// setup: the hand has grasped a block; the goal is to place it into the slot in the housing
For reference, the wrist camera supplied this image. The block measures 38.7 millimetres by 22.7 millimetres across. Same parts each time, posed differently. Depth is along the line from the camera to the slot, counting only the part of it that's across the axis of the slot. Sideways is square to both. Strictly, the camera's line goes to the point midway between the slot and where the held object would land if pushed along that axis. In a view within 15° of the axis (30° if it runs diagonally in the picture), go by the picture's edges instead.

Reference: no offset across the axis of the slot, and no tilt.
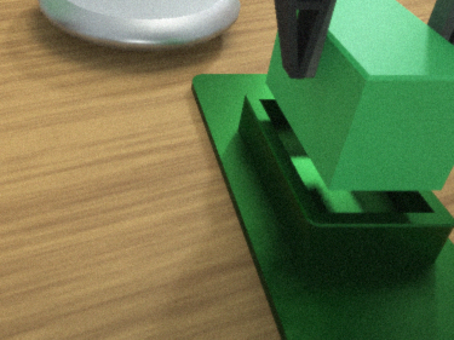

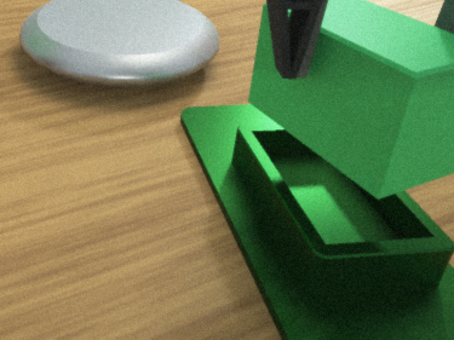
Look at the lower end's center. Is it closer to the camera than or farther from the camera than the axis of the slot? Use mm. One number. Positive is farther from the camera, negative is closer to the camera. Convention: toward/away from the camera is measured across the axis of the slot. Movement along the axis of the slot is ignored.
-0.1

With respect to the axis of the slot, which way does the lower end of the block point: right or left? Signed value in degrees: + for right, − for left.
1

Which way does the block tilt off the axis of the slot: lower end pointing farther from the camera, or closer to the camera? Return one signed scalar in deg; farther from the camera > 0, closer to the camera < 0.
-1
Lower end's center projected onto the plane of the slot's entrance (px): (330, 177)

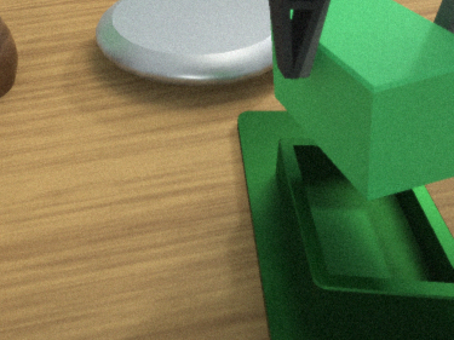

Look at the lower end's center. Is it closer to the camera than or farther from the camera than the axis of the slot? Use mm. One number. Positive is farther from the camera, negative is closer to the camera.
8.7

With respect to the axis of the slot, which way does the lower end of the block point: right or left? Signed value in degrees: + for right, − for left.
6
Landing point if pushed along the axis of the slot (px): (352, 174)

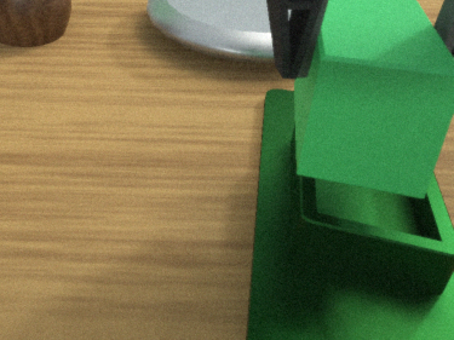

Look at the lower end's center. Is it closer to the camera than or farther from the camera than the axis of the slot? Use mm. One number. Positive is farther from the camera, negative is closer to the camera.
-6.0

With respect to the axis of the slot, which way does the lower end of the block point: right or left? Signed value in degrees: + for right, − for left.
2

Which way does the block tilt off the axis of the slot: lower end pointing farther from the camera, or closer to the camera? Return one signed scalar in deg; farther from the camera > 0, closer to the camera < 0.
-2
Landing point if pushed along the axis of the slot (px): (336, 172)

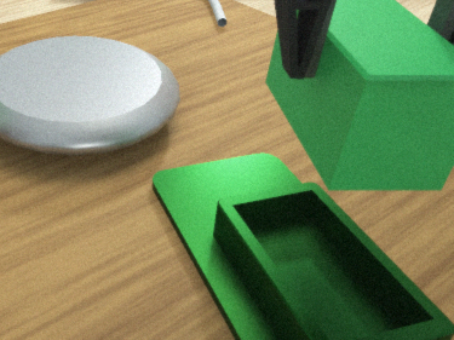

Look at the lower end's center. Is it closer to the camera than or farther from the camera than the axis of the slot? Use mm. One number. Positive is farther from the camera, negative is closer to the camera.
13.4

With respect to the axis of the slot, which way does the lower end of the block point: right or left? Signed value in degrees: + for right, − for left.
-3

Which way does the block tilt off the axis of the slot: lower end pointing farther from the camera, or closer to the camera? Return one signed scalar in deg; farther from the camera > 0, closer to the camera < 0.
2
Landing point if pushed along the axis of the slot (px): (318, 215)

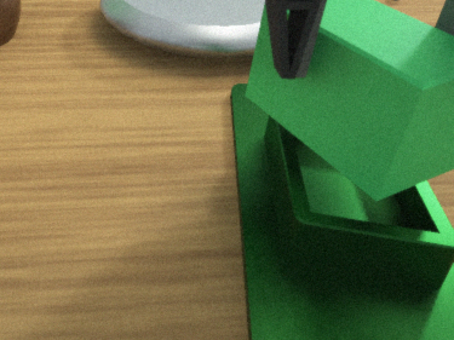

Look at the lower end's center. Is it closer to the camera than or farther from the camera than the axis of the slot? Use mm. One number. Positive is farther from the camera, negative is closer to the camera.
1.4

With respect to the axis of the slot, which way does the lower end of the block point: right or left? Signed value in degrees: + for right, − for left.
-1

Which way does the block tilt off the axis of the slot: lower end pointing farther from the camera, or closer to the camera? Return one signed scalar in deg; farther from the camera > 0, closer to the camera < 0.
3
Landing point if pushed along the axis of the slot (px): (332, 150)

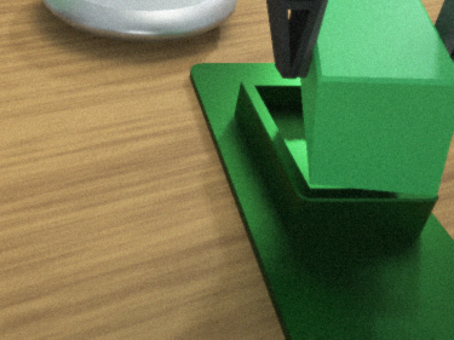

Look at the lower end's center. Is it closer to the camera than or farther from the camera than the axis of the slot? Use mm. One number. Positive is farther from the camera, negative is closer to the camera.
-4.2

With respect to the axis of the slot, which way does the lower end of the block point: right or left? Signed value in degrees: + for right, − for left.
8

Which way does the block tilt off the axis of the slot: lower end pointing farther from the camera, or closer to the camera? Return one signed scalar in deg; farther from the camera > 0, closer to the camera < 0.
6
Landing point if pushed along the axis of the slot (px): (350, 148)

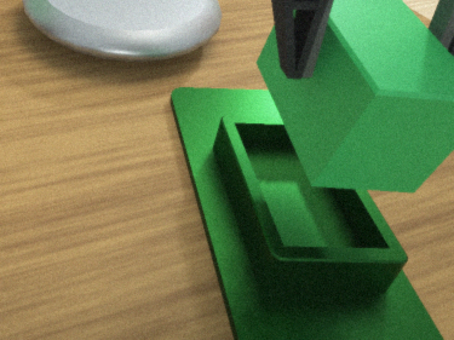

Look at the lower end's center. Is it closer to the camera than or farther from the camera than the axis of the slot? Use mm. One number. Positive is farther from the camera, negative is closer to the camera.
2.9

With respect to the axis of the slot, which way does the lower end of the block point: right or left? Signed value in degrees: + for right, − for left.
-7

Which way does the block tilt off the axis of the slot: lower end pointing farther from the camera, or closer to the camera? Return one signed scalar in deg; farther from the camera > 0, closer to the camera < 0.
2
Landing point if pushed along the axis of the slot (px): (303, 170)
